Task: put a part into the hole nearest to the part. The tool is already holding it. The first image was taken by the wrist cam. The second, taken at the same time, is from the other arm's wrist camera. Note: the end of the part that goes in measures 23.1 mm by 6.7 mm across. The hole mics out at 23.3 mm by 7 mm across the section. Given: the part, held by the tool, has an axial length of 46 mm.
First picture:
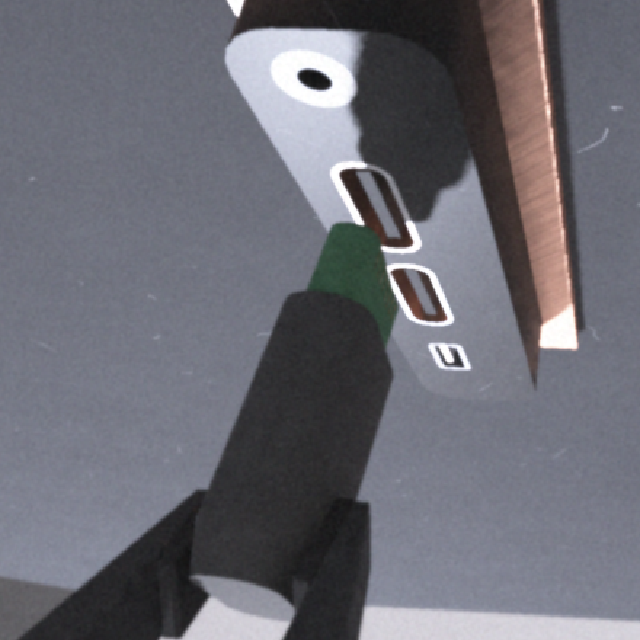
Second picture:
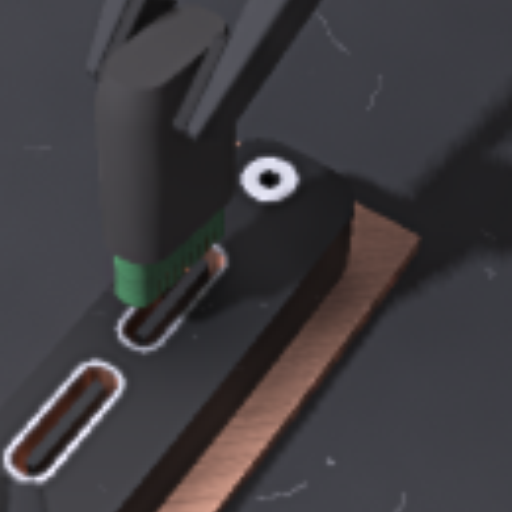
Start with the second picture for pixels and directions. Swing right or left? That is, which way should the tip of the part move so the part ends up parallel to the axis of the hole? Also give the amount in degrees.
1.5° right
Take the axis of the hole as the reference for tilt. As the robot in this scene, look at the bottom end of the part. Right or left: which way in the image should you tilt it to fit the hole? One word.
right
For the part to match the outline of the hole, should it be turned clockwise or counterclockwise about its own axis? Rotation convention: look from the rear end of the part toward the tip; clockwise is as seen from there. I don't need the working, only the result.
Counterclockwise
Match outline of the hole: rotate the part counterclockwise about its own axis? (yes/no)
Yes
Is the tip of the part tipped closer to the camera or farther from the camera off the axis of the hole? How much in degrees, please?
8.0° closer
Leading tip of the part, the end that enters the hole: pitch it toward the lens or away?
Away
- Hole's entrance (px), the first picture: [378, 211]
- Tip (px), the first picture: [367, 270]
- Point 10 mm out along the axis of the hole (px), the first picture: [366, 270]
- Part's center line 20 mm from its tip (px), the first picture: [323, 395]
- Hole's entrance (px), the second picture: [172, 294]
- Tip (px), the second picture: [171, 262]
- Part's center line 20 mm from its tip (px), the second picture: [169, 175]
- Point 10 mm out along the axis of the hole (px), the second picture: [171, 261]
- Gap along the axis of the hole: 10 mm
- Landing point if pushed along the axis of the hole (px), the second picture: [173, 294]
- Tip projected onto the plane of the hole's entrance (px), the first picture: [379, 211]
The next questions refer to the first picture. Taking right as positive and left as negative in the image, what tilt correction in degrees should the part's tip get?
-6.1°
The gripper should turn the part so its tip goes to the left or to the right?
So the tip goes to the left.
